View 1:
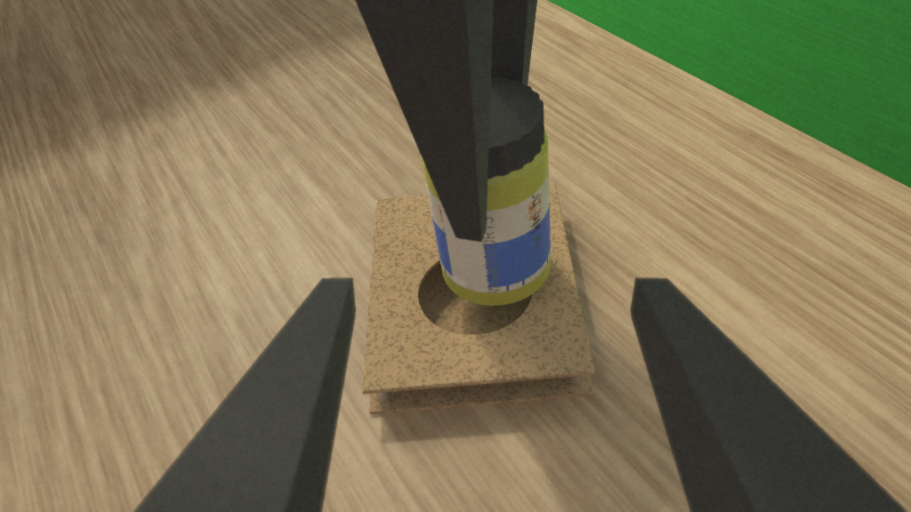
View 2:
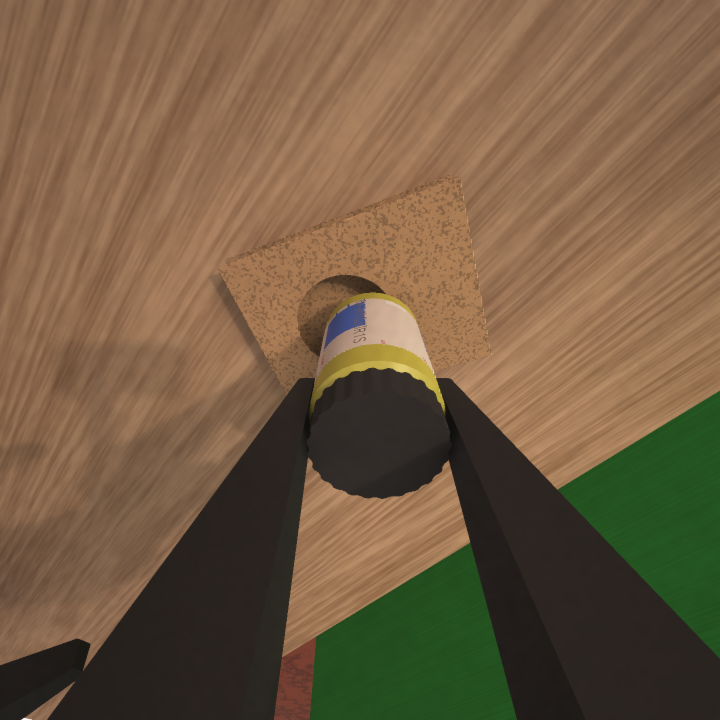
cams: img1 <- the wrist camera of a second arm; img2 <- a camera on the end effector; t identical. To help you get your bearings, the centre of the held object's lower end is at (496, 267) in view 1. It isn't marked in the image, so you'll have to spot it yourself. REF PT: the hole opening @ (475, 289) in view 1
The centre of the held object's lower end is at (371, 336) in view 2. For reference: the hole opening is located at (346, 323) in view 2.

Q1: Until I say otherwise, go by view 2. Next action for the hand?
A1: Shift the held object 0.012 m to the left and 0.006 m toward the viewer. Then push it straight in.
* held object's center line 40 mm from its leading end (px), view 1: (488, 193)
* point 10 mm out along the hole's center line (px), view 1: (472, 272)
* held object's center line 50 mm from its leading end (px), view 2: (375, 397)
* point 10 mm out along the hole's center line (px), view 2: (345, 332)
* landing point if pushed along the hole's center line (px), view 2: (371, 334)
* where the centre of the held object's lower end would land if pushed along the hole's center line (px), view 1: (496, 270)
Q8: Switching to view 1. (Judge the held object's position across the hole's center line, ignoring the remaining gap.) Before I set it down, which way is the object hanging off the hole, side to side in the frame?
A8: Right
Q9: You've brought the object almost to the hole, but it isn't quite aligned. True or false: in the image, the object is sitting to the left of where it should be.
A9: False
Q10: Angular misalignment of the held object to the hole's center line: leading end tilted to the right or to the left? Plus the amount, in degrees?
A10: right, 1°
